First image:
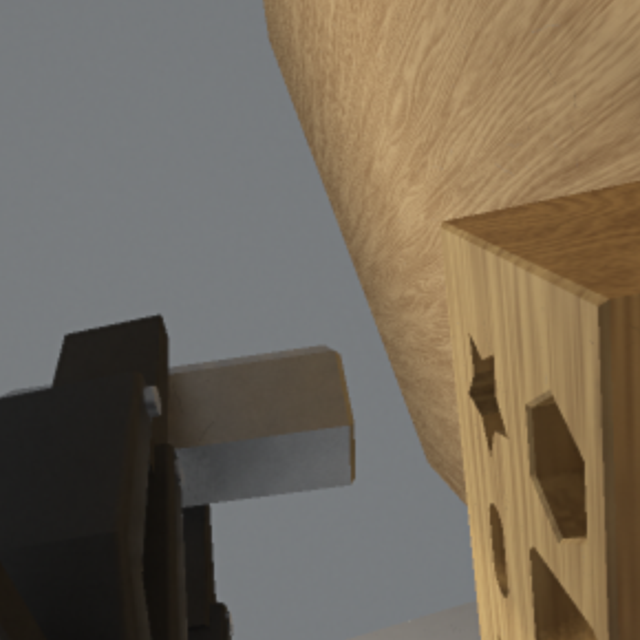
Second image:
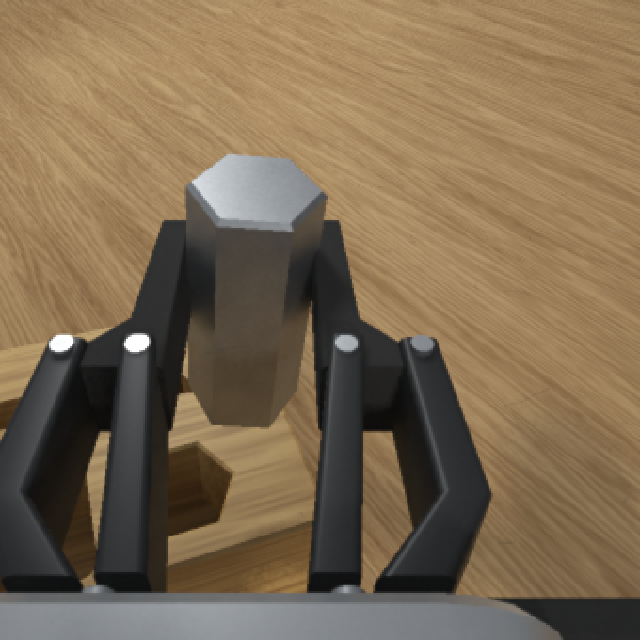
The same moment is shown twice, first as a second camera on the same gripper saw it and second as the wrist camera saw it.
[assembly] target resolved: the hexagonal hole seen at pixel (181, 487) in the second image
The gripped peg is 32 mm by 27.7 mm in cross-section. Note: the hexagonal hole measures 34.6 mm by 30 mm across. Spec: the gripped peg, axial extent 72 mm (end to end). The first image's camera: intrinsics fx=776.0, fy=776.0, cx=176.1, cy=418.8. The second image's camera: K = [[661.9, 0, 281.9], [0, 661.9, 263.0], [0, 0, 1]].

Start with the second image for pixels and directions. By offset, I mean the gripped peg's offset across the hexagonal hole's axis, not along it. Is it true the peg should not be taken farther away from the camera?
Yes
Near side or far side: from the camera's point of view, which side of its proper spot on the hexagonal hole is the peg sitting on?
Far side
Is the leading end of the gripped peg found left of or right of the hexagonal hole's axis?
Right
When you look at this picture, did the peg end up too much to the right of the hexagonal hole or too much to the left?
right
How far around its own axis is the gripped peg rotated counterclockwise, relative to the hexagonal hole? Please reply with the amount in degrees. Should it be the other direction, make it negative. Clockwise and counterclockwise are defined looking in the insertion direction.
-19
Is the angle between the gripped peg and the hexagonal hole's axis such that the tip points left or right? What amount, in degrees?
4° left
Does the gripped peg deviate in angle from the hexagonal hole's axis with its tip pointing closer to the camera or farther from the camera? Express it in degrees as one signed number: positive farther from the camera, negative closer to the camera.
2
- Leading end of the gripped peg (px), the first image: x=342, y=411
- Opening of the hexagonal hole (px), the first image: x=554, y=469
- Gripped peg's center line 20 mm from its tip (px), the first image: x=248, y=424
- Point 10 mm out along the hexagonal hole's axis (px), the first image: x=506, y=477
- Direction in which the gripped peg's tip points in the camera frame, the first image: [0.99, -0.14, -0.08]
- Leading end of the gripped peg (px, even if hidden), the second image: x=242, y=389
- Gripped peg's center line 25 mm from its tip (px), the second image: x=246, y=331
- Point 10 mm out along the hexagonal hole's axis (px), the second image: x=178, y=470
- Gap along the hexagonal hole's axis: 4.21 cm
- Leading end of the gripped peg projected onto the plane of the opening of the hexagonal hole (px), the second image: x=245, y=470
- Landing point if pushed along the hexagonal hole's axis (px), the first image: x=550, y=375
